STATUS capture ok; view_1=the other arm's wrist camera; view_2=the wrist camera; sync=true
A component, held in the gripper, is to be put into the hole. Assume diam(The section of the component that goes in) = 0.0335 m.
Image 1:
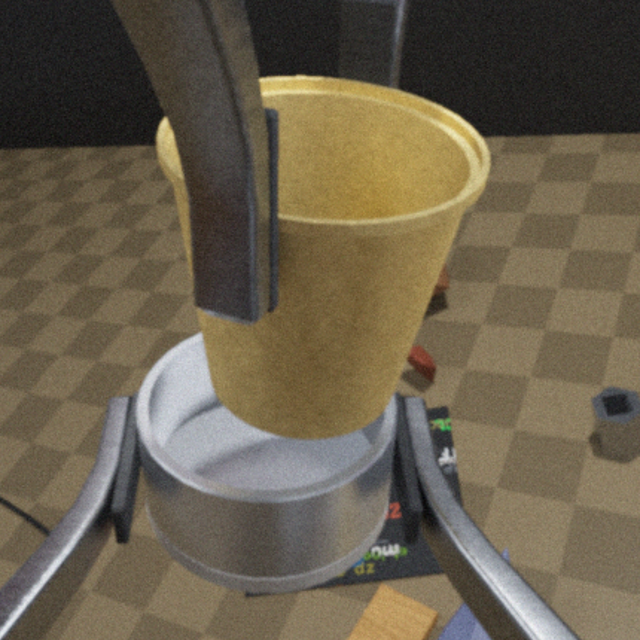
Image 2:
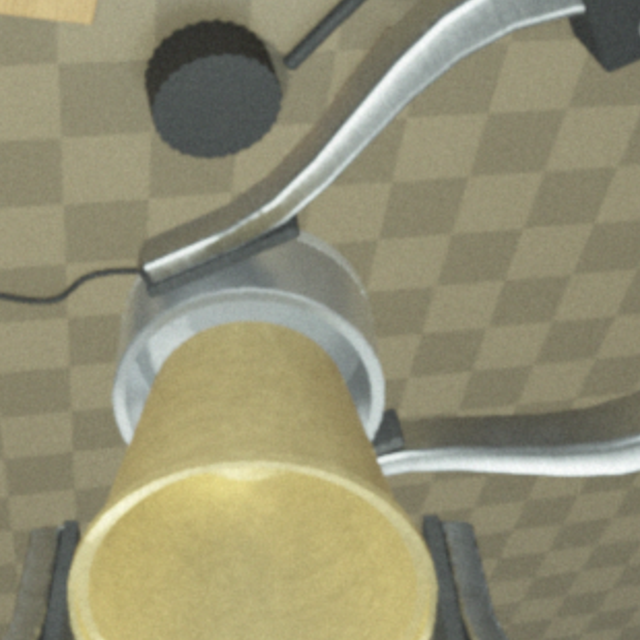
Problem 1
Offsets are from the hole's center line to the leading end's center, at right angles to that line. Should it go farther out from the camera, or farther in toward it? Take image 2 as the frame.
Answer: Farther out from the camera, 7.0 mm.
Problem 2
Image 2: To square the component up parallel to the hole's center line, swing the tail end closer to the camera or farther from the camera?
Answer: Farther
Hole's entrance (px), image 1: [266, 397]
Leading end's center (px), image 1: [301, 370]
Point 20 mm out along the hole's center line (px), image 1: [266, 312]
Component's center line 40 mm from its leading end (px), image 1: [319, 175]
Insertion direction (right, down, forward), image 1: [0.00, 0.87, 0.50]
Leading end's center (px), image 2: [248, 404]
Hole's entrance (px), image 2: [248, 402]
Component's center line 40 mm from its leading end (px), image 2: [251, 573]
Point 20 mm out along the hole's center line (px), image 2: [249, 479]
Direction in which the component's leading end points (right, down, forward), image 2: [0.01, -0.48, 0.88]
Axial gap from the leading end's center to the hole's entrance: 0.90 cm
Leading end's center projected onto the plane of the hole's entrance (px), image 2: [248, 371]
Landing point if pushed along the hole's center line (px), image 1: [301, 408]
